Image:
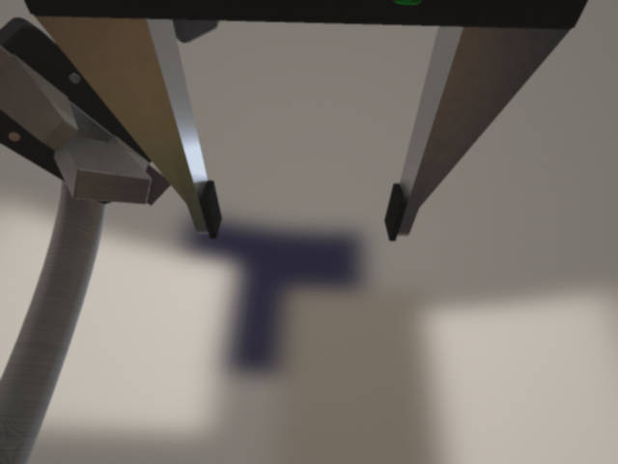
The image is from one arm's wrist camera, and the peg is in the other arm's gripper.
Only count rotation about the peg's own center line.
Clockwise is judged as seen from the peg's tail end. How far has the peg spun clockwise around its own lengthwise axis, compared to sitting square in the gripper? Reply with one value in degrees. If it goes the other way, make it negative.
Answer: 31

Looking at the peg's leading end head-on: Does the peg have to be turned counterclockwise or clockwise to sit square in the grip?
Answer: Clockwise

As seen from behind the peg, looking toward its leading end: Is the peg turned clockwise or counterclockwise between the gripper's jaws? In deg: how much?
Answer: Clockwise, 31°

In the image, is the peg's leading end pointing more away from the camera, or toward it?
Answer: Toward
